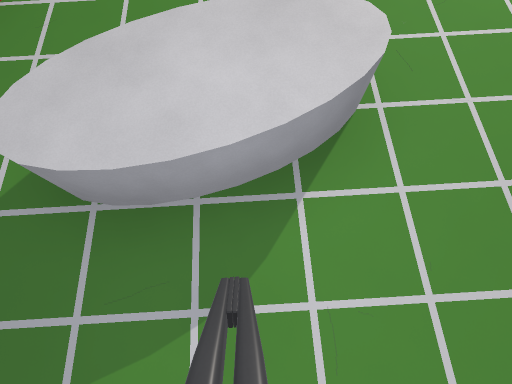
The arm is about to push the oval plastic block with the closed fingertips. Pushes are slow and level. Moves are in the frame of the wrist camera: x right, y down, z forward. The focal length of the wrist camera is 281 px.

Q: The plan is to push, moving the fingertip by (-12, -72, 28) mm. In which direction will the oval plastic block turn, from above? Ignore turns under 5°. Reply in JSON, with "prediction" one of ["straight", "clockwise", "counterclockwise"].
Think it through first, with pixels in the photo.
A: The push goes from (235, 284) to (215, 121).
In the photo, it goes mostly up.
The center of mass is at (209, 99).
The push's line passes through the center of mass.
Pushing up, through the center of mass, slides it with almost no turn.
Answer: {"prediction": "straight"}

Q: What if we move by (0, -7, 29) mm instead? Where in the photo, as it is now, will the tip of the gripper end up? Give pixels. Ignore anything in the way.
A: (239, 251)

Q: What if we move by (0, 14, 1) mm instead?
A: (235, 317)

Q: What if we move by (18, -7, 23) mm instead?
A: (275, 252)
